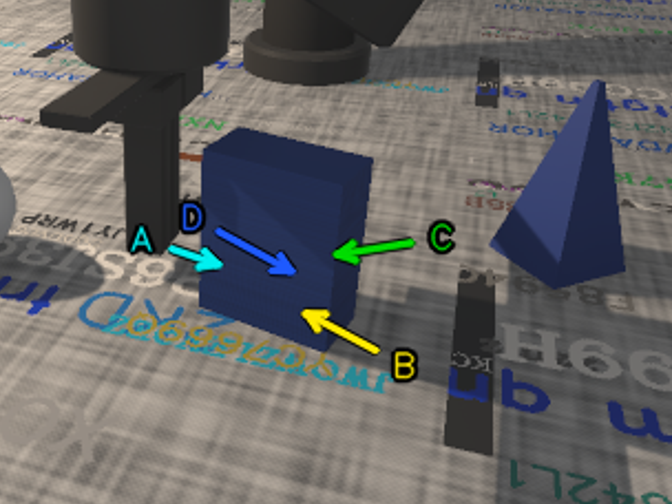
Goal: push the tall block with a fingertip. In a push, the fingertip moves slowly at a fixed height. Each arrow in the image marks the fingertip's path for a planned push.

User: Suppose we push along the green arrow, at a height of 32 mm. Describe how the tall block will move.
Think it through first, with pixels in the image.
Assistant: The push goes from (411, 242) to (337, 254).
In the image, it goes mostly left.
The center of mass is at (280, 237).
The push's line passes below the center of mass.
Pushing left, below the center of mass, turns it clockwise.
Answer: It slides, and turns clockwise by about 15° (seen from above).
